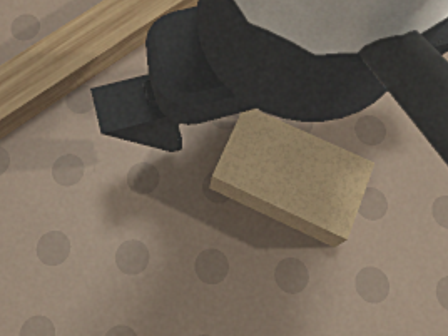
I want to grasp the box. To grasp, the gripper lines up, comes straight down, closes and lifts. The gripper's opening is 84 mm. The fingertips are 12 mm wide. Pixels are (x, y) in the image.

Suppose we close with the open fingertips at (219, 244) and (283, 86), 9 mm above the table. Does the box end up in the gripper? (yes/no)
yes
